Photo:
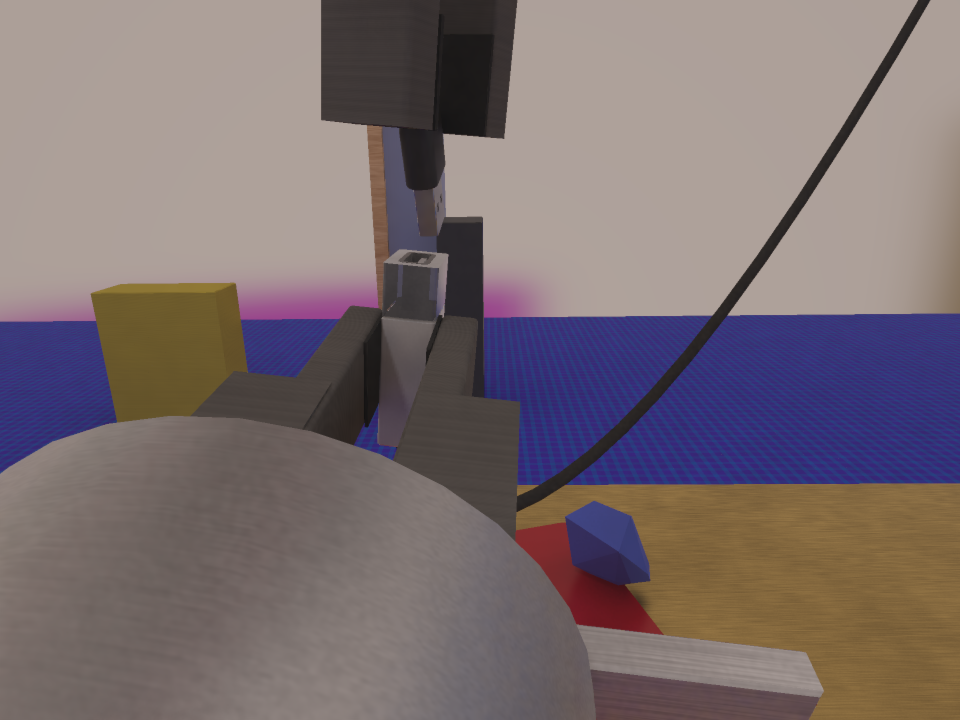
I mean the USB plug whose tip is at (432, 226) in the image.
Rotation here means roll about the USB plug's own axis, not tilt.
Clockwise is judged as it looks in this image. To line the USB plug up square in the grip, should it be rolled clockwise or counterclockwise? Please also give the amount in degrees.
28° clockwise
